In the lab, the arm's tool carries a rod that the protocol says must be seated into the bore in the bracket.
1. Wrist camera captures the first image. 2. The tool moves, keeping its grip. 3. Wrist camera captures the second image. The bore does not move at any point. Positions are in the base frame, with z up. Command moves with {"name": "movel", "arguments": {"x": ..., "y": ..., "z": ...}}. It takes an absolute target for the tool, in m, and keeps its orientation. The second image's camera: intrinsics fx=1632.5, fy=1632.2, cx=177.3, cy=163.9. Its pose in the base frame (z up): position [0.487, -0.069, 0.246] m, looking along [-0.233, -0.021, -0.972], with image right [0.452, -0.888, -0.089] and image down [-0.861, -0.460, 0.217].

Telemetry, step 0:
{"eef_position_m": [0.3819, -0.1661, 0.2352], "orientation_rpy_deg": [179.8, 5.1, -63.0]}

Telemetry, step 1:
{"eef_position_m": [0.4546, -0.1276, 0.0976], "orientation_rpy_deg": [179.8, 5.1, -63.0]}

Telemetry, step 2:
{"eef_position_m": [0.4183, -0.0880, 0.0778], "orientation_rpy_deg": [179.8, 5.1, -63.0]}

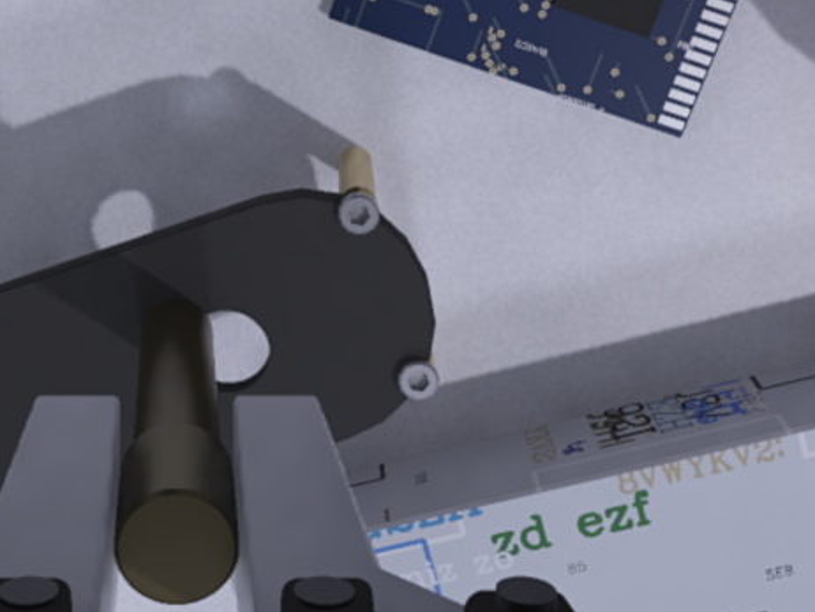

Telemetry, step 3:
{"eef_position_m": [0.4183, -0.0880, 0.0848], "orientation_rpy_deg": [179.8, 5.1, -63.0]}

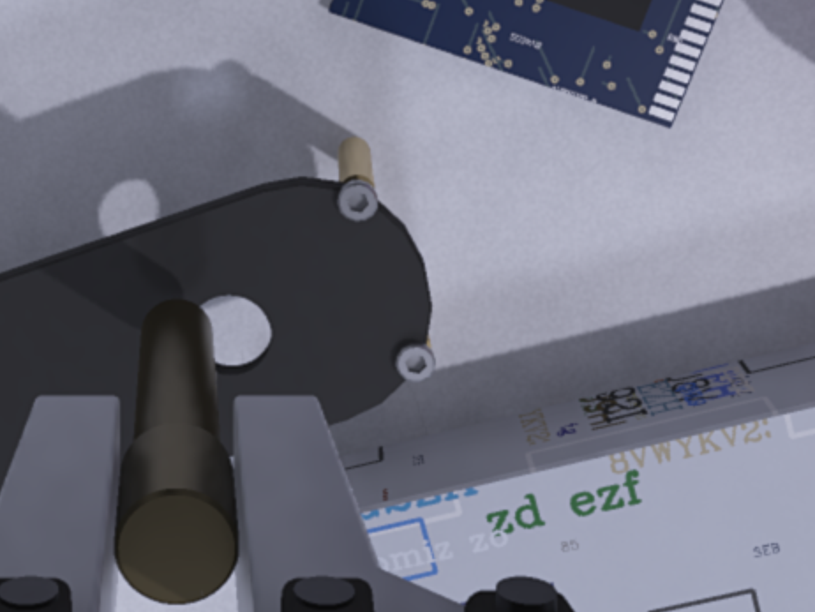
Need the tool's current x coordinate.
0.4183
